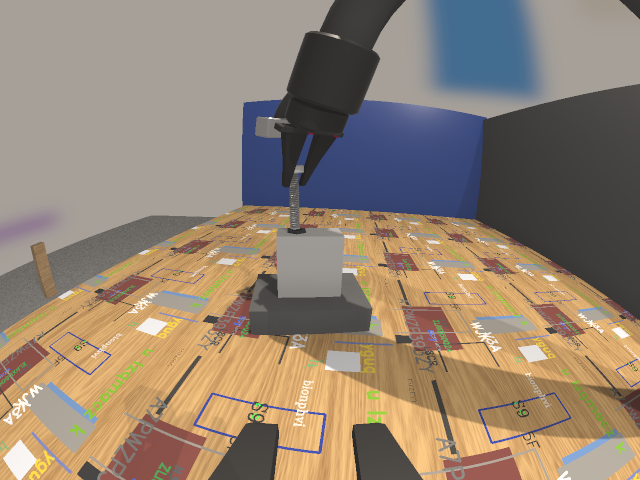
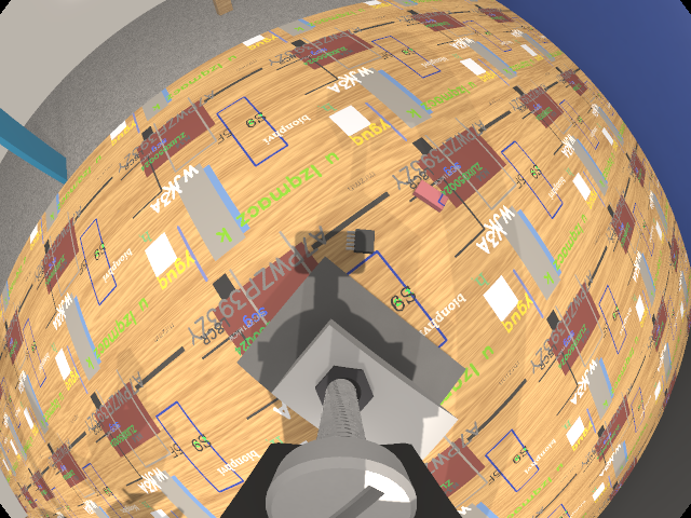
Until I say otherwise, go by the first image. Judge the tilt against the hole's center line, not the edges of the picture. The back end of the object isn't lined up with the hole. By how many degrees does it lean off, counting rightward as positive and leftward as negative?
-2°

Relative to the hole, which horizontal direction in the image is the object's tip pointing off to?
Right

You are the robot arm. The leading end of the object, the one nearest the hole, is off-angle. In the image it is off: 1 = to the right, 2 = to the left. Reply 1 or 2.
1

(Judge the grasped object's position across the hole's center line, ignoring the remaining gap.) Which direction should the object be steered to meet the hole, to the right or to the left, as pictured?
It should be steered to the right.
